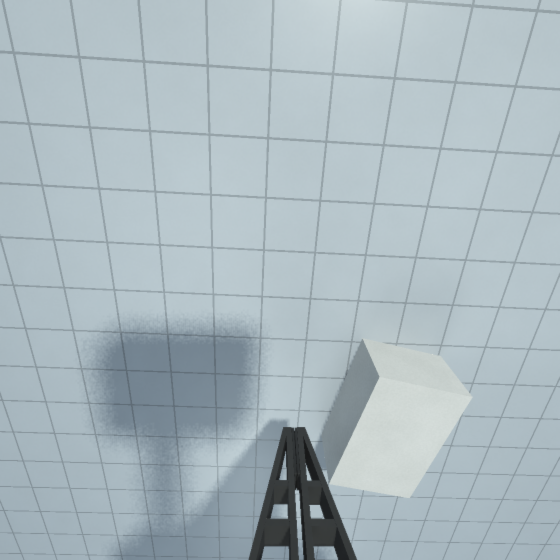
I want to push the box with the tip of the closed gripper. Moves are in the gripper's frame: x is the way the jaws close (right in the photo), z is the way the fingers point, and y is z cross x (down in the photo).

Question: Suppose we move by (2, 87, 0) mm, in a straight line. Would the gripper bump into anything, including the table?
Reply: No

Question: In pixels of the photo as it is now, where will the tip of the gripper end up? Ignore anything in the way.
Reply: (290, 556)

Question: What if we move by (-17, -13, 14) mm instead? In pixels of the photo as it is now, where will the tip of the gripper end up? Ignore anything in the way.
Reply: (255, 387)
